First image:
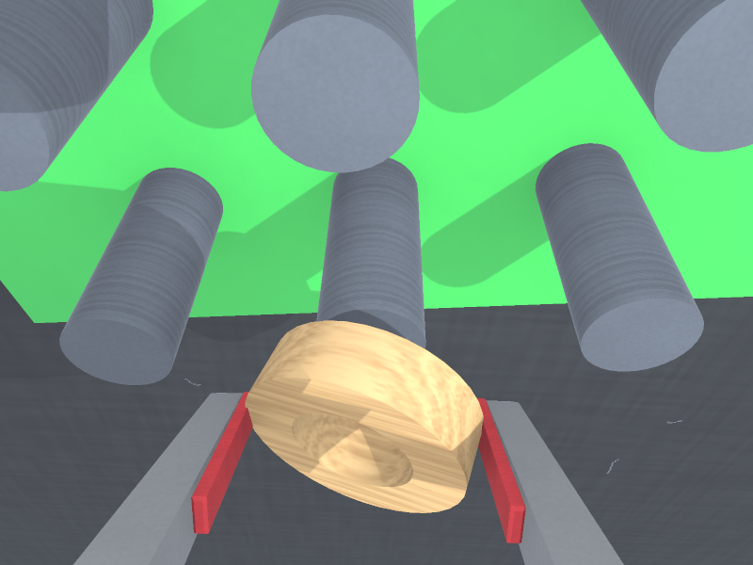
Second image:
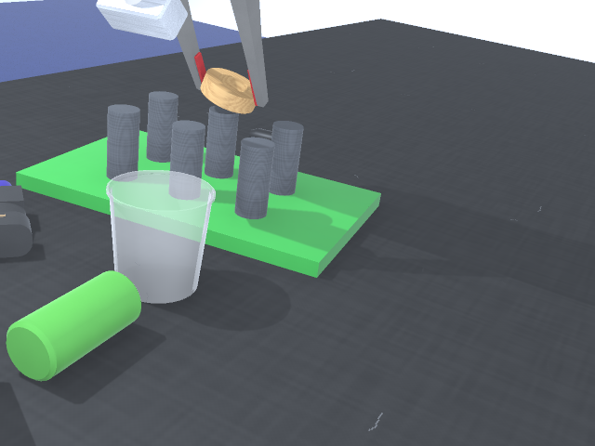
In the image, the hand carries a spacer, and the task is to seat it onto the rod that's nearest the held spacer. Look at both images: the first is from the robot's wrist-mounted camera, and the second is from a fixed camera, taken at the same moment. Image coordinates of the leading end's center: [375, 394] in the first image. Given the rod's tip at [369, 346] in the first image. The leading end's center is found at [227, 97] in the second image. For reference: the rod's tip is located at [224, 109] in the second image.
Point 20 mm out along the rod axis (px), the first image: [366, 431]
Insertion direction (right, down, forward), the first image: [0.02, -0.72, 0.69]
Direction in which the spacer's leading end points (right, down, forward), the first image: [0.35, -0.69, 0.63]
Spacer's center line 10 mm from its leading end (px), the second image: [232, 87]
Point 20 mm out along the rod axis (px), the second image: [226, 84]
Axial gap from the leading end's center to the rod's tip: 8 mm
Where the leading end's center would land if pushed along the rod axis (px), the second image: [226, 108]
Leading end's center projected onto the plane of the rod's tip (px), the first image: [376, 361]

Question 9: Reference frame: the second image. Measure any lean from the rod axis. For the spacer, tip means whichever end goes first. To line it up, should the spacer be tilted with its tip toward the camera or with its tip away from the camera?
Tilt it 8.8° with its tip toward the camera.

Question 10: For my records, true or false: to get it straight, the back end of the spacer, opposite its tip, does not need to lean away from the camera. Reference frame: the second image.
False

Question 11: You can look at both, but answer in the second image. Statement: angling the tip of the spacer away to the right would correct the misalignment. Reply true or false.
true

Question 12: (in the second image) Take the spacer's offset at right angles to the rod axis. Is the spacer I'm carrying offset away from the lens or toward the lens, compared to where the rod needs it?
It's offset away from the lens.

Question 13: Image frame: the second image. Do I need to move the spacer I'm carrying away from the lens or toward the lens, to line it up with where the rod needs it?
I need to move it toward the lens.

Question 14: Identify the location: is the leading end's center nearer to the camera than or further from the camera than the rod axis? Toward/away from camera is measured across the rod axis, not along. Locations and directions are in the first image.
Further

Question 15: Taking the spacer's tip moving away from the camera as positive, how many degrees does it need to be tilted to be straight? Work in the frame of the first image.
1.8°

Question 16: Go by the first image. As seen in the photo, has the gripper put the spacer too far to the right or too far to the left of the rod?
It has put it too far to the right.

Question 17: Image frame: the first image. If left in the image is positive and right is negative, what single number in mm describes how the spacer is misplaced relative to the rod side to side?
-2 mm
